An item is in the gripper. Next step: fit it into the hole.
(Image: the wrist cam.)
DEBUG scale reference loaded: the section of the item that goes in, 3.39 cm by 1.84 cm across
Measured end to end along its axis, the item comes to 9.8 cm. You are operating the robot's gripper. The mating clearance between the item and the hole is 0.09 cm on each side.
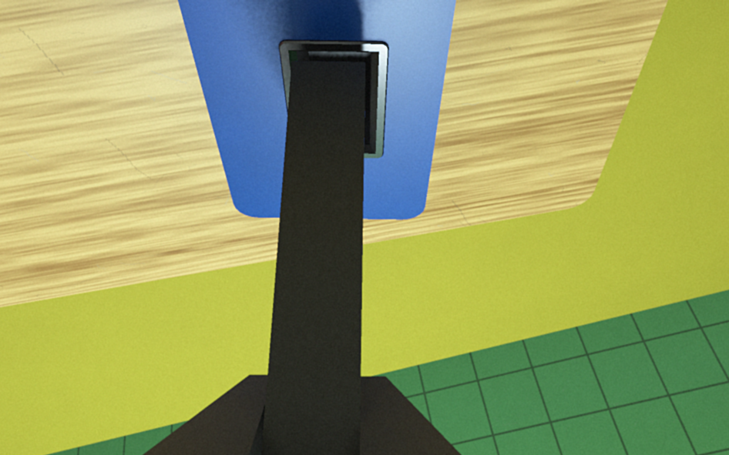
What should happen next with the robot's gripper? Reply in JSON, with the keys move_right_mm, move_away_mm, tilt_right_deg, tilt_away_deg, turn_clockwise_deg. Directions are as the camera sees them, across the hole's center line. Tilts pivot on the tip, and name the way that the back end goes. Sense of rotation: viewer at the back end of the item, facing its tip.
{"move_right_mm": 1.4, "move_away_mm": 7.1, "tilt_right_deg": -1, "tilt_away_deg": -11, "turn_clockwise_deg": 0}
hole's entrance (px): [335, 106]
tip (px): [331, 100]
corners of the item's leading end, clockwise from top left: [295, 60], [362, 61], [361, 133], [305, 132]
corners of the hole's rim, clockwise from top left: [296, 56], [371, 57], [369, 149], [305, 148]
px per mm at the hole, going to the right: 3.5
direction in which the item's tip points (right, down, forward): [0.01, -0.91, 0.41]
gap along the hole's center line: 5 mm
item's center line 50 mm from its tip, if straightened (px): [322, 252]
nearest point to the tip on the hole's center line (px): [335, 119]
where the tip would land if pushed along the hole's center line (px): [332, 87]
